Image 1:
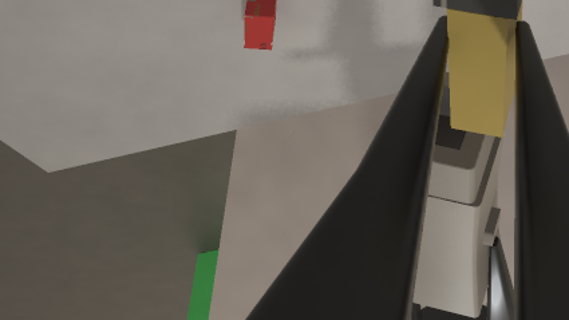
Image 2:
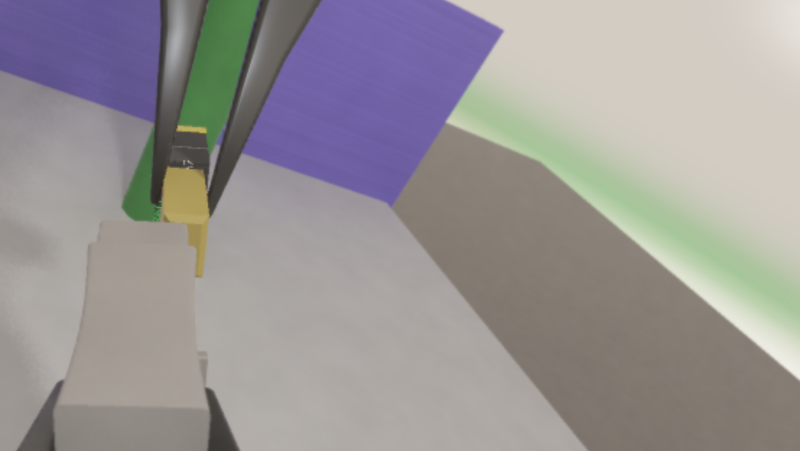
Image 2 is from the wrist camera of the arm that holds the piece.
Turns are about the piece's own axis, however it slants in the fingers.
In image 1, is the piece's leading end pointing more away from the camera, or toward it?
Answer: toward
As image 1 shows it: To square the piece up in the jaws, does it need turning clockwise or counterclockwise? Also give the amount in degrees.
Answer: counterclockwise, 1.9°
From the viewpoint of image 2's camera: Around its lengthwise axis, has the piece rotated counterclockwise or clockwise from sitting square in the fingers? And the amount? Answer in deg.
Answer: counterclockwise, 1.9°
